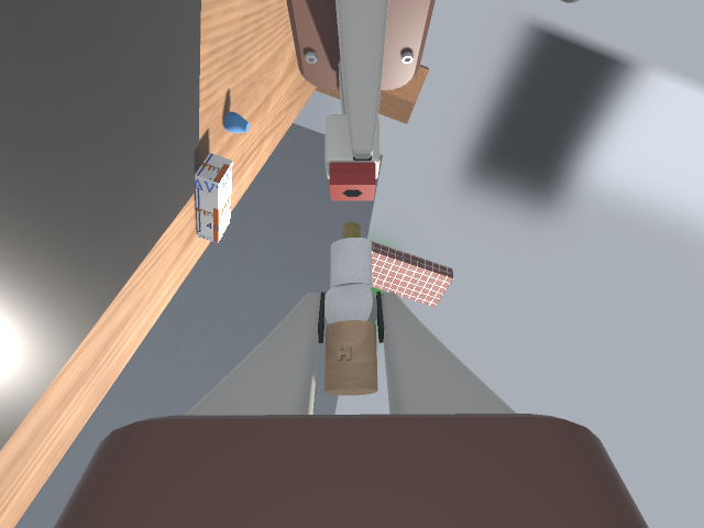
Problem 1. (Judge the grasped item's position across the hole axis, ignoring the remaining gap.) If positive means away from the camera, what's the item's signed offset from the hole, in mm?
-1.7 mm
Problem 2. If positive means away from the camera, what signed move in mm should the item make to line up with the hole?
+1.7 mm
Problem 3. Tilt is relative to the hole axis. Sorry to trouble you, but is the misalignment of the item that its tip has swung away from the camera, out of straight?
Yes
